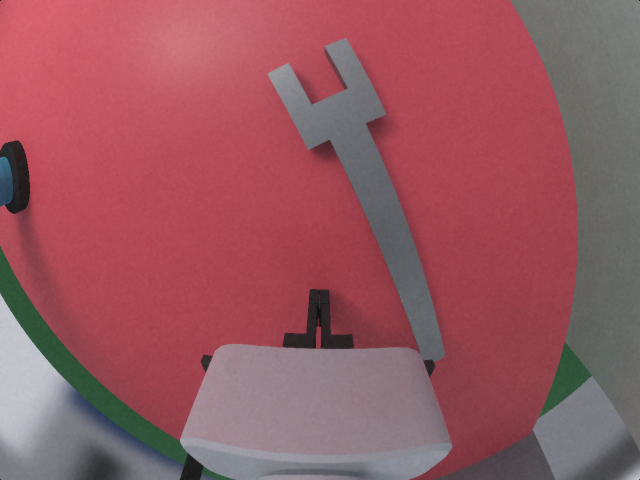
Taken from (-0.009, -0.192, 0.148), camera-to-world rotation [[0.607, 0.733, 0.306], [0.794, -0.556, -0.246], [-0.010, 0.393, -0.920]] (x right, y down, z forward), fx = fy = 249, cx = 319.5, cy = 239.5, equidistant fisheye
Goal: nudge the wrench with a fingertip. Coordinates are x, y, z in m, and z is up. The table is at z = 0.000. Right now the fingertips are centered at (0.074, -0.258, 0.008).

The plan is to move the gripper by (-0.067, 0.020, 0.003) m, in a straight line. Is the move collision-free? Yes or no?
Yes

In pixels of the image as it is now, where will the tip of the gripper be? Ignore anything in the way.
(276, 212)

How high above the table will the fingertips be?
0.012 m

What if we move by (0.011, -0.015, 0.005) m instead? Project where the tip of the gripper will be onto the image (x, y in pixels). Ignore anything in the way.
(312, 325)

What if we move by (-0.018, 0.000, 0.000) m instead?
(302, 284)

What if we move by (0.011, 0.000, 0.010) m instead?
(328, 319)
